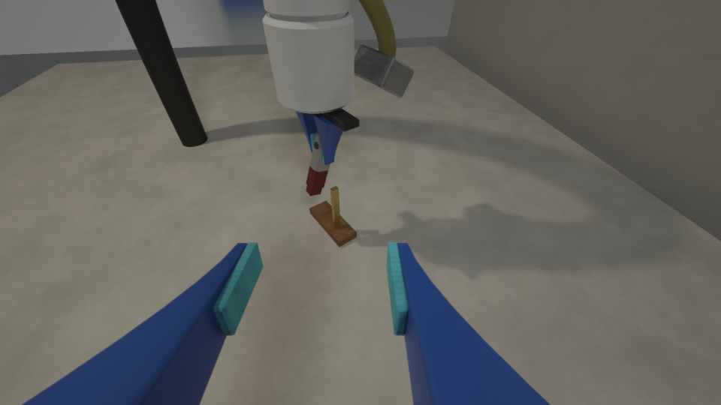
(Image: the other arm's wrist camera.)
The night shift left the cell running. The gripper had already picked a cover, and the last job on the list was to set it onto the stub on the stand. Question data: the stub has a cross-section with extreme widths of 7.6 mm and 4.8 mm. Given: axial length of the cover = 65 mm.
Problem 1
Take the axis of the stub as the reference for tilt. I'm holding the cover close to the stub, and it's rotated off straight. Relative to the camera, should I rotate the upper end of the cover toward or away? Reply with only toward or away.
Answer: toward
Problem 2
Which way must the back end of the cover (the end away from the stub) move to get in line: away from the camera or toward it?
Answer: Toward it
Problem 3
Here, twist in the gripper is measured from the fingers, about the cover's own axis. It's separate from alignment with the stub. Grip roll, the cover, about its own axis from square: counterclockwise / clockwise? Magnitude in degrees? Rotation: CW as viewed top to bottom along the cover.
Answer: Can't tell exactly from this view: somewhere between 23° clockwise and 8° counterclockwise. I'd look again from closer, or from another side.
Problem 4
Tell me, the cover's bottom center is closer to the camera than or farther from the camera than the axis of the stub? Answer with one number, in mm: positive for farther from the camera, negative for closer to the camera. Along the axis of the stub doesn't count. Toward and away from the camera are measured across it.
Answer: -9.1
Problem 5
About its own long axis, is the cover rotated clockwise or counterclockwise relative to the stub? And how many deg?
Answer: Can't tell exactly from this view: probably between 10° clockwise and 20° counterclockwise. A closer look or another angle would help.
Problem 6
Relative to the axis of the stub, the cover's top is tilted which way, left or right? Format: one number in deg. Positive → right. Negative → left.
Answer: 17
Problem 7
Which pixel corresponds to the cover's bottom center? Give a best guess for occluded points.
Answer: [313, 192]
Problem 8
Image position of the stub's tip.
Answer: [334, 188]
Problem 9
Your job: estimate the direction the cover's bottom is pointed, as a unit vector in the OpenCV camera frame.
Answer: [-0.29, 0.76, 0.58]
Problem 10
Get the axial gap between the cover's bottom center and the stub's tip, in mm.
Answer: 5.1 mm
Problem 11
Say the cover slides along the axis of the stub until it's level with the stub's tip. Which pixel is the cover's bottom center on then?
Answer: [313, 196]
